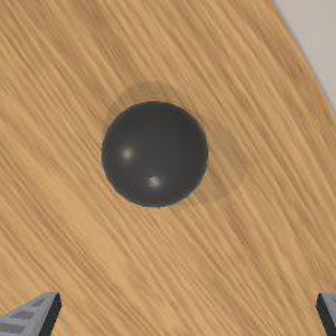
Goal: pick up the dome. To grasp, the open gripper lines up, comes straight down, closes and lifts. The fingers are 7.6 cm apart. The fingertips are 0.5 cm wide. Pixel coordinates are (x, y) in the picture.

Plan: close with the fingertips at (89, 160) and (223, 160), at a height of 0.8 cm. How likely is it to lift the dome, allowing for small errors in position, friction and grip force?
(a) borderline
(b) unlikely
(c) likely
c
